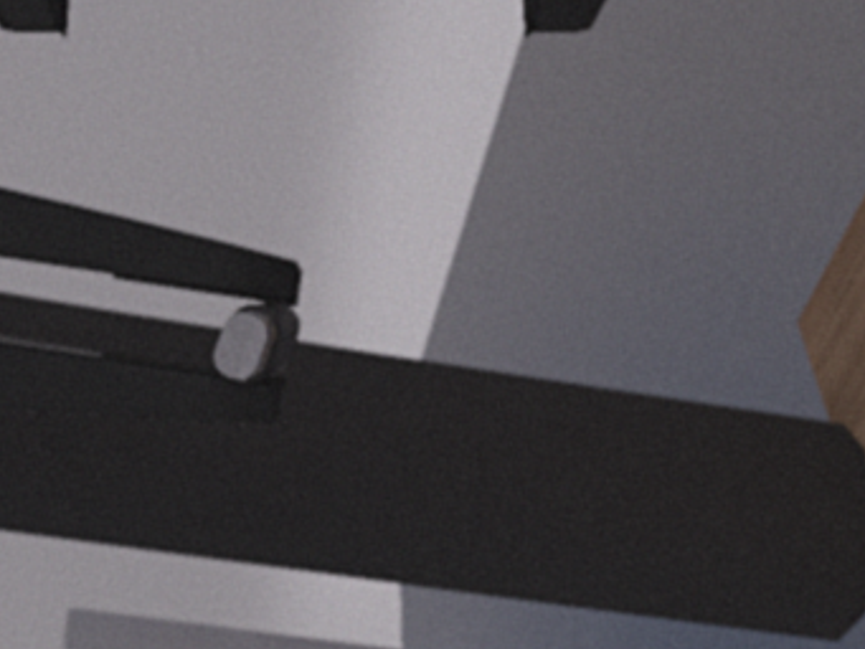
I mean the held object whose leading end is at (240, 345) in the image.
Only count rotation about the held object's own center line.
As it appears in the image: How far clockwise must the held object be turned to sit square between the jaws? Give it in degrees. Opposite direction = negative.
-12.4
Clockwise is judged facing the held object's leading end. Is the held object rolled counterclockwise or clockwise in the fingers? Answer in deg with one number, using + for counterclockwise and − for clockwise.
-12.4
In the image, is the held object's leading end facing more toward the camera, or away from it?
Toward
